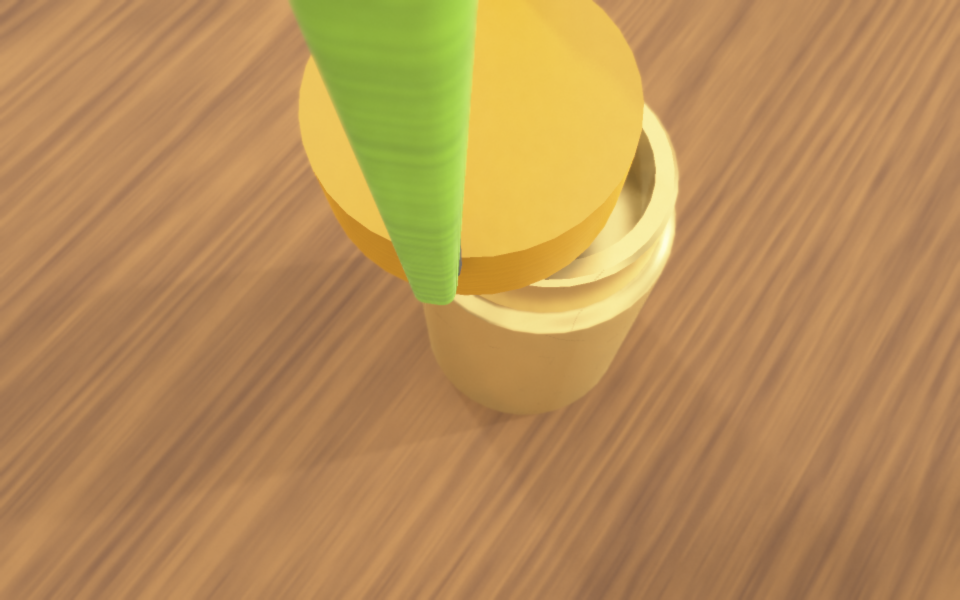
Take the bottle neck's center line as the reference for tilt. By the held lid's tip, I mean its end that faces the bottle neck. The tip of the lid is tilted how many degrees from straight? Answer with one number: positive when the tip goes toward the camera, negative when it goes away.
-4°

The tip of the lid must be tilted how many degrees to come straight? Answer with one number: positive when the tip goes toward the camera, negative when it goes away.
+4°

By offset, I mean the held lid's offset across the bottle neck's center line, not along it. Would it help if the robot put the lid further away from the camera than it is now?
Yes

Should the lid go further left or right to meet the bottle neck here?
right

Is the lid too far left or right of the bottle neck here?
left
